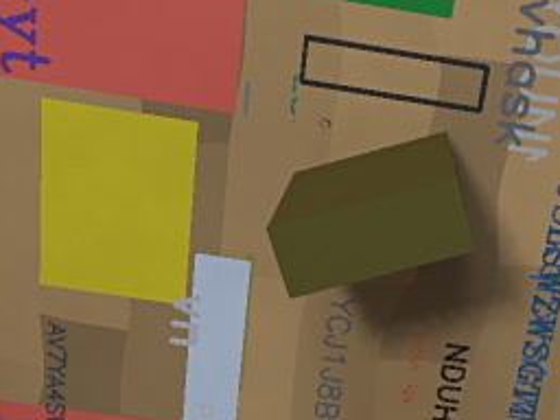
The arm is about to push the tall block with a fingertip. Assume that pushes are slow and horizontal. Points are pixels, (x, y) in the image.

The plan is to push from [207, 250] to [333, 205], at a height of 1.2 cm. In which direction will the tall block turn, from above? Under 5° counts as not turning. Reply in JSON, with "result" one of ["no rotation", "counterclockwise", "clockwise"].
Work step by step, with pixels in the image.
In the image, it goes mostly right.
The center of mass is at [375, 207]. Projected to the push's height, it's at [377, 190].
The push's line passes through the center of mass.
Pushing right, through the center of mass, slides it with almost no turn.
Answer: {"result": "no rotation"}
